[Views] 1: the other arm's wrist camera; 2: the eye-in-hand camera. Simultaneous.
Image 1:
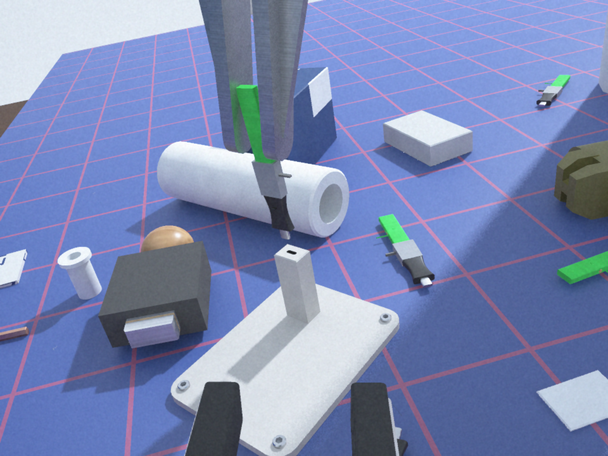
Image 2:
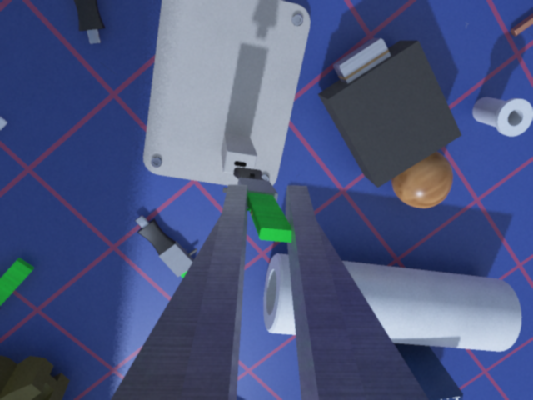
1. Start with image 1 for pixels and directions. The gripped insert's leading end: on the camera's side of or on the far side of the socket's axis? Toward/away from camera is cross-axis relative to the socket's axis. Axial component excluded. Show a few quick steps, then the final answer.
Image 1: tip at x=285, y=237, socket at x=291, y=252
Image 2: tip at x=246, y=169, socket at x=240, y=163
Let g be the gap along the axis, d the offset away from image 1's camera, and s the offset to the right in image 1
s ≈ -1.0 mm
In image 1 it looks 5.7 mm out along the axis: 0.83 g + 0.55 d = 5.7
In image 2 it looks 2.4 mm out along the axis: 0.27 g + 0.9 d + 0.35 s = 2.4
Solving: g = 6.0 mm, d = 1.2 mm
Answer: far side
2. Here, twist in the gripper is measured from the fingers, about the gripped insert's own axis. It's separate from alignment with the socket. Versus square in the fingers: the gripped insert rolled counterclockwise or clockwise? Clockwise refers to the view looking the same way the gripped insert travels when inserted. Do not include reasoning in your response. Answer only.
clockwise
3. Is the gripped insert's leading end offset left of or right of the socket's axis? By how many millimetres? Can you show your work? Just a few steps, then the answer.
Tip at x=285, y=237, socket at x=291, y=252
Gap along the axis ≈ 6.0 mm
Pushed straight in, it lands at x=288, y=251
Its miss has a component of 2.8 px left
Scale that way ≈ 2.67 px/mm
Offset = 2.8 / 2.67 = 1.0 mm
Answer: left, 1.0 mm
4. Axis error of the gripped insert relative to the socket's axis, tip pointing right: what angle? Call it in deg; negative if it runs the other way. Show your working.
Tip at x=285, y=237
50 mm back along its center line: x=252, y=110
If it were straight, that would be at x=259, y=108
The difference has a component of 7.8 px left
At about 3.11 px/mm, that's 7.8 / 3.11 = 2.5 mm
Its tail end leans asin(2.5 / 50) = 3° that way, so its tip points right
Answer: 3
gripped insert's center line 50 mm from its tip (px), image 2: x=270, y=222
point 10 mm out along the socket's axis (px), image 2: x=242, y=171
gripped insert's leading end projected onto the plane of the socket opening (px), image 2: x=244, y=165
